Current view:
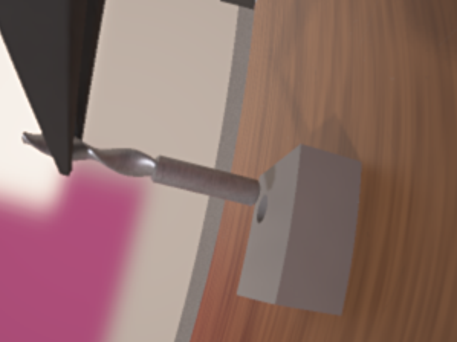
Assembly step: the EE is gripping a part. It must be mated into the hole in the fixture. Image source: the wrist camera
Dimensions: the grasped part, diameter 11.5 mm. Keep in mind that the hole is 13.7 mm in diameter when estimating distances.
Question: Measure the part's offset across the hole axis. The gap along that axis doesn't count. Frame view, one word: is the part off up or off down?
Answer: up
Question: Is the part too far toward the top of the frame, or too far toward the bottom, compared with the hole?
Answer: Too far toward the top
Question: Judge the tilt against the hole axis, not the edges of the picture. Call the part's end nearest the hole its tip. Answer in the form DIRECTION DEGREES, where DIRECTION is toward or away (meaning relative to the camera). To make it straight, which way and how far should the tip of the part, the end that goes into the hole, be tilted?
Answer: toward 4
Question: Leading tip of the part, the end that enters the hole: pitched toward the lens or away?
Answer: Away
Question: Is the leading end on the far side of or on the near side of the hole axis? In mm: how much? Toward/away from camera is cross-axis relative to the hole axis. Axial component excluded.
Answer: Hard to tell from this view: somewhere between 18.0 mm to the near side and 7.0 mm to the near side. A closer look or another angle would help.
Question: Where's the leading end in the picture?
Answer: (256, 193)
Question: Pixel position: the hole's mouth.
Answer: (262, 208)
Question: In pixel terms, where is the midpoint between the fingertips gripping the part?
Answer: (71, 160)
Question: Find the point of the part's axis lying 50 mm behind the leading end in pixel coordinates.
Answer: (141, 165)
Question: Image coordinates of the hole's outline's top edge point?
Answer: (265, 194)
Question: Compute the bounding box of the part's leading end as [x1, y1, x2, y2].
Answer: [251, 182, 260, 204]
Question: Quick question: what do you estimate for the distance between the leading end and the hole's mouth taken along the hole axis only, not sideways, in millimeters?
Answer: 8.4 mm
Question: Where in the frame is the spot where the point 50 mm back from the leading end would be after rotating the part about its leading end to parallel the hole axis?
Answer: (141, 165)
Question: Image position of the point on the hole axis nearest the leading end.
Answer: (245, 204)
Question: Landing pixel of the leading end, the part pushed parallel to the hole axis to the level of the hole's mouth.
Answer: (274, 197)
